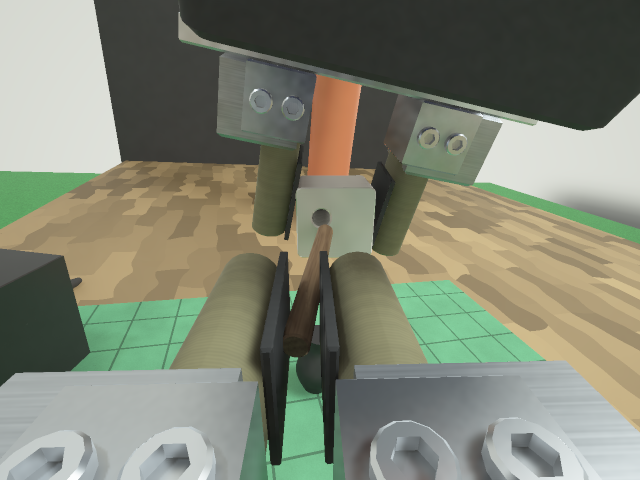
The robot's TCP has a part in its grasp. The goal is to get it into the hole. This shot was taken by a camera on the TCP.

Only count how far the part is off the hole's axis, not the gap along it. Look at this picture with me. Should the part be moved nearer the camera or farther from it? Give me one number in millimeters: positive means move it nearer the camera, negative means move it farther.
+3.5 mm
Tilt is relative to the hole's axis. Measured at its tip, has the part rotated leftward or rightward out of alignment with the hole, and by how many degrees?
Rightward, 8°
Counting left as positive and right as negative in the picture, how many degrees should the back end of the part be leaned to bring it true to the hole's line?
-8°
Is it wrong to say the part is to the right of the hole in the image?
No
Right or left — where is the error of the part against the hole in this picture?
Right
